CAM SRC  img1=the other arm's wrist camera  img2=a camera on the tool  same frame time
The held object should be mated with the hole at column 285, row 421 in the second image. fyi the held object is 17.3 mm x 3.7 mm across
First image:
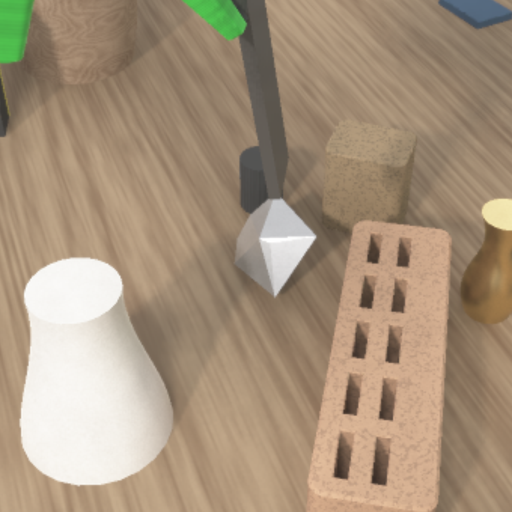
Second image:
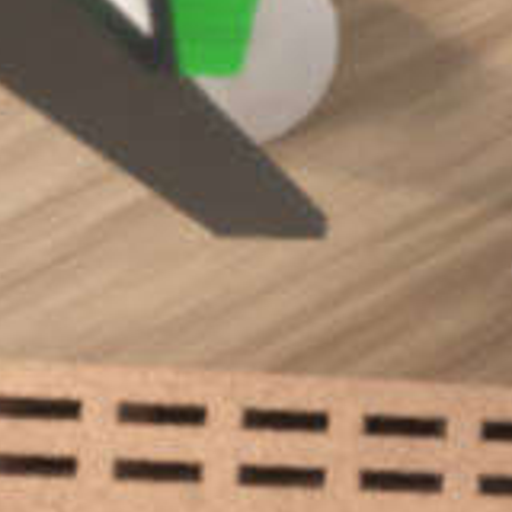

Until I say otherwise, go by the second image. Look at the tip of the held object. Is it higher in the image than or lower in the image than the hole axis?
Higher
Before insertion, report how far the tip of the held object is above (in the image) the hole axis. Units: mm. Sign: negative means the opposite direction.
30.6
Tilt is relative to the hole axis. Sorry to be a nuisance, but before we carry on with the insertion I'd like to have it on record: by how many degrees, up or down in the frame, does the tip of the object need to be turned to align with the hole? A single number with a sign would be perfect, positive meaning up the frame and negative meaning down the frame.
+6°
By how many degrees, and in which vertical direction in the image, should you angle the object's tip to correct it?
6° up
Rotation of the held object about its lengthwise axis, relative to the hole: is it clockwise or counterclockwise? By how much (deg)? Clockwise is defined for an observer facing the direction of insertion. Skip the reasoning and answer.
Counterclockwise, 1°
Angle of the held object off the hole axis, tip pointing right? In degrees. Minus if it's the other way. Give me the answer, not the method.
13
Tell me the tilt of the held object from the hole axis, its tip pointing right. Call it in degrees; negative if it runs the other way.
13
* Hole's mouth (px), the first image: [361, 338]
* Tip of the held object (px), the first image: [279, 178]
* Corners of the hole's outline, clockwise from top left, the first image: [357, 320], [370, 321], [365, 358], [351, 356]
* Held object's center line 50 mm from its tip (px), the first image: [258, 55]
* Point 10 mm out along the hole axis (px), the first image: [363, 318]
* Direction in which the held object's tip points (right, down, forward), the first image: [0.12, 0.59, 0.80]
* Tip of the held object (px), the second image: [273, 227]
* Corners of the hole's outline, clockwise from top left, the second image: [242, 407], [329, 412], [328, 433], [241, 429]
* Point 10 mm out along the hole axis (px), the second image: [282, 421]
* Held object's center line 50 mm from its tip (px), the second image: [137, 114]
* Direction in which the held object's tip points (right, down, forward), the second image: [0.11, 0.18, 0.98]
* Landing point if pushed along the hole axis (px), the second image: [299, 276]
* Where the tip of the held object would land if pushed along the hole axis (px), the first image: [276, 325]
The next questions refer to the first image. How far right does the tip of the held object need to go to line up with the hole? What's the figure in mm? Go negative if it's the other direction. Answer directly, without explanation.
30.4
